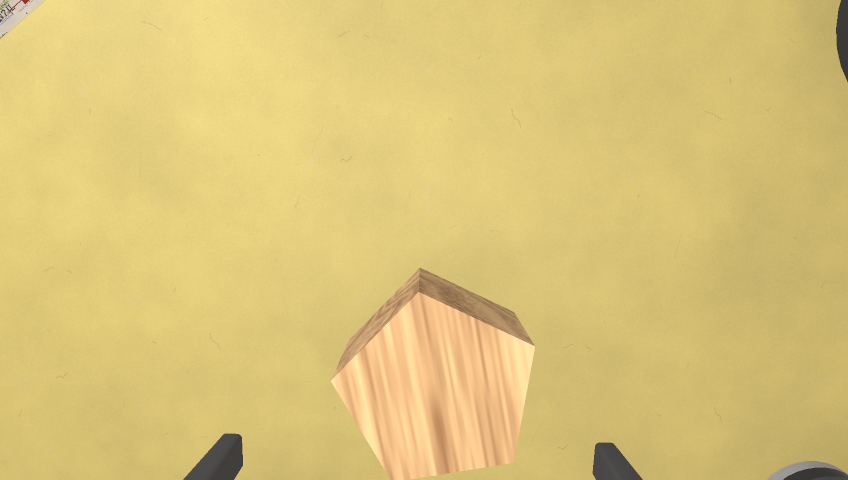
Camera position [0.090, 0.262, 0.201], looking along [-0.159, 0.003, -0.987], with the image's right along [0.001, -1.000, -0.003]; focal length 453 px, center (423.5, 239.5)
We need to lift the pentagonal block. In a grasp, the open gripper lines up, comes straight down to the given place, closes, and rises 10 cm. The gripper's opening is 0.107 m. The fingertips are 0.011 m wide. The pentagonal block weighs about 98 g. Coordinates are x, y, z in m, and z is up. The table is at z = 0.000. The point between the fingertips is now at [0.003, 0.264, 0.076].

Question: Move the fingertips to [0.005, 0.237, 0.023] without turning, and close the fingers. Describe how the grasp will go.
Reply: A finger hits the pentagonal block on the way in.

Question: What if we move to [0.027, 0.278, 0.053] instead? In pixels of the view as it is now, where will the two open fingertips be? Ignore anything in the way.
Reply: [222, 347] and [532, 354]

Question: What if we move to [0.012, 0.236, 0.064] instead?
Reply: [342, 403] and [669, 411]

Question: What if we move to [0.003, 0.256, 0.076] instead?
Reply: [268, 451] and [619, 459]

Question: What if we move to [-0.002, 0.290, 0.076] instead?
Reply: [159, 465] and [508, 473]
